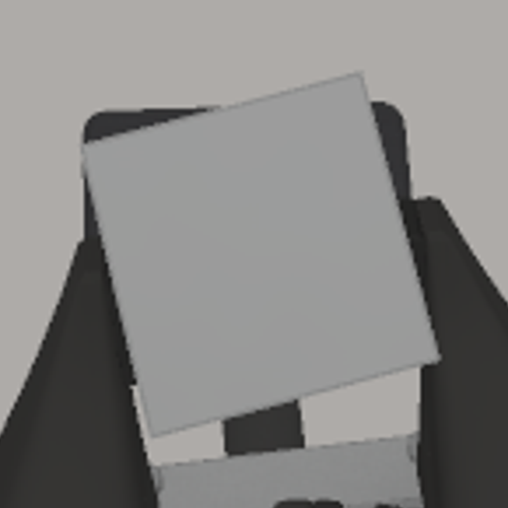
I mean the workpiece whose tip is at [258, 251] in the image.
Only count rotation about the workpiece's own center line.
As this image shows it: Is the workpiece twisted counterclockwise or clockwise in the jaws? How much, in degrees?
Counterclockwise, 8°
